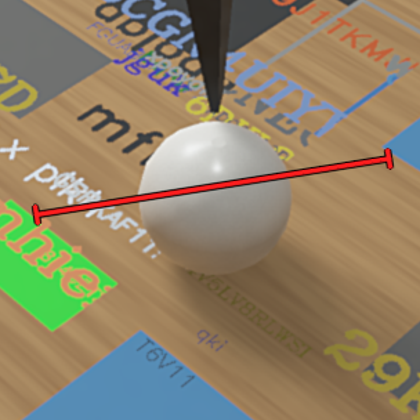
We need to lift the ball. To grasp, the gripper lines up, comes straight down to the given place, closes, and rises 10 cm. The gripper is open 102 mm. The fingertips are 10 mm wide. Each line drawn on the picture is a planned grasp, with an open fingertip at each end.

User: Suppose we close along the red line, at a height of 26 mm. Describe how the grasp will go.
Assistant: It's held firmly, and lifts cleanly.
